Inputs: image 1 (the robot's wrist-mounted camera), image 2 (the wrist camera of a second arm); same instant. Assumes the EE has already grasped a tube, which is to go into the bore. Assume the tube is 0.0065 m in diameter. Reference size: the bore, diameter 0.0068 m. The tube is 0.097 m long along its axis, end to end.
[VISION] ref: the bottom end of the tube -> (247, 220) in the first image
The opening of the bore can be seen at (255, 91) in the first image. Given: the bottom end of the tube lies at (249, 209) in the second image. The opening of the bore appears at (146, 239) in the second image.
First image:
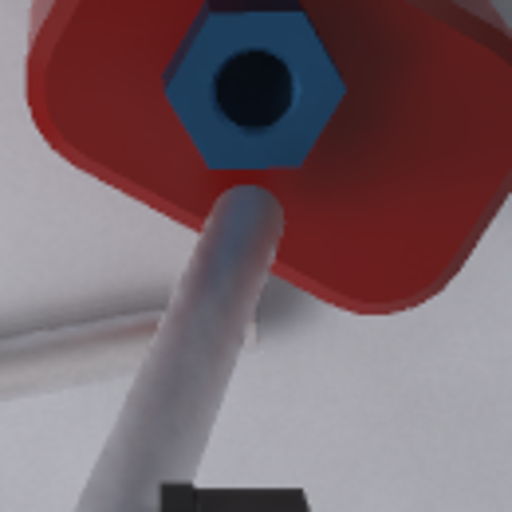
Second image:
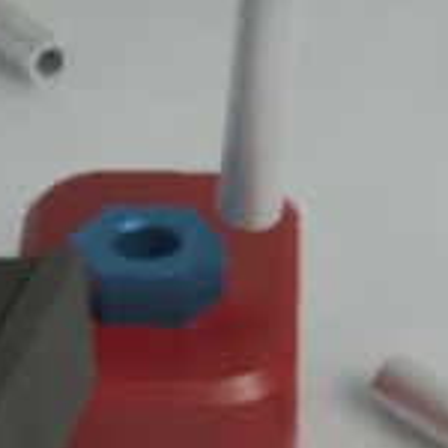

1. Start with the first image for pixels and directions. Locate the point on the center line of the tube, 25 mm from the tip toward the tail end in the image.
(210, 313)

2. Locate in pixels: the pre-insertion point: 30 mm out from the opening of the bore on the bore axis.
(281, 190)

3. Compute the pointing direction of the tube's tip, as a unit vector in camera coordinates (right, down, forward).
[0.18, -0.41, 0.89]

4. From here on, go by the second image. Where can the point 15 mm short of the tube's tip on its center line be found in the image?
(261, 92)

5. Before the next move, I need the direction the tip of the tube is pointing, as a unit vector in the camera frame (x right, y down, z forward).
[-0.19, 0.74, 0.65]

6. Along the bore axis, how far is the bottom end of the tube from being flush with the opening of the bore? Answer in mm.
0.7 mm

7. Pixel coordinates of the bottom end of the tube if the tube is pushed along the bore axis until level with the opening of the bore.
(249, 215)

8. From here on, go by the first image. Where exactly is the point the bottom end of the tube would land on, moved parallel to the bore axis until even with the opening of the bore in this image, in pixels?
(247, 218)

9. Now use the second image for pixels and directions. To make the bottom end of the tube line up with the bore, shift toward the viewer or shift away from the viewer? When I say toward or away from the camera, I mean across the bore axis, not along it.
Toward

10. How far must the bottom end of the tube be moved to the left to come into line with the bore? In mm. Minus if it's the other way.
10.3

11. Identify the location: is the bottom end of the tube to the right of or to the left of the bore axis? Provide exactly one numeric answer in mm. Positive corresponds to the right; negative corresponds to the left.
10.3

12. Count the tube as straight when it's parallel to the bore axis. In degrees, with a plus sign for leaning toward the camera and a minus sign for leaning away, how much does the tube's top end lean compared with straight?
+9°

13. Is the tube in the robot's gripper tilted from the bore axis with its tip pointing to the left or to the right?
Left

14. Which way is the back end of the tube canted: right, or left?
It's canted right.
